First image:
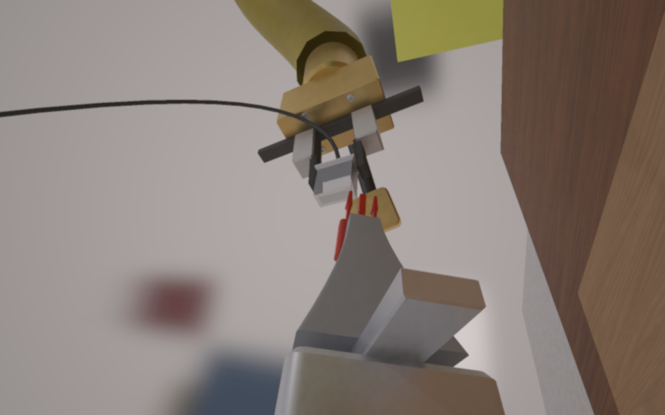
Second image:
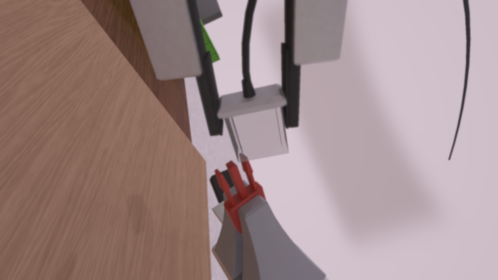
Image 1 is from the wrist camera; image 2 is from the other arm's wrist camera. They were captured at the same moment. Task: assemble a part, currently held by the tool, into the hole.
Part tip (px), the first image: (362, 196)
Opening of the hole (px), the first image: (334, 197)
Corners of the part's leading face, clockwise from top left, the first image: (349, 190), (377, 196), (374, 202), (347, 197)
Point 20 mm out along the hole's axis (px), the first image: (331, 225)
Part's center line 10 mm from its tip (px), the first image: (361, 209)
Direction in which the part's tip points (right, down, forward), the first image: [0.11, -0.69, 0.72]
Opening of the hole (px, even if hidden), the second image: (262, 151)
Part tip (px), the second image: (230, 163)
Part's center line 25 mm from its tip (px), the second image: (244, 199)
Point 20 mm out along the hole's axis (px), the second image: (269, 182)
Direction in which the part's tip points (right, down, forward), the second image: [-0.22, -0.75, -0.62]
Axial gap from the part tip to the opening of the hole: 0.0007 m
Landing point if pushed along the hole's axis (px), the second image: (230, 162)
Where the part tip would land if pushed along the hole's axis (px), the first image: (362, 195)

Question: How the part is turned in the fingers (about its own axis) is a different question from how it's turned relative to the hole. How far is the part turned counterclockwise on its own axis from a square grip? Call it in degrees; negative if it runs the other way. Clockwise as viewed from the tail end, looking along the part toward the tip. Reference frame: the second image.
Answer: 0.0

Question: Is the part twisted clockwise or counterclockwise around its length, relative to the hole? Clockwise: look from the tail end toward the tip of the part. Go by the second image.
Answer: Clockwise

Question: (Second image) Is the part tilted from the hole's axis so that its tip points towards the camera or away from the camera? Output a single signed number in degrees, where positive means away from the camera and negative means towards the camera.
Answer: -1.6

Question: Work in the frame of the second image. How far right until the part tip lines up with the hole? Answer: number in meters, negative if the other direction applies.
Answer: 0.0145

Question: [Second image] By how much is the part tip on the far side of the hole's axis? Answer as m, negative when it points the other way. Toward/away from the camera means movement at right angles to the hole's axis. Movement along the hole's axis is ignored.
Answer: -0.0014
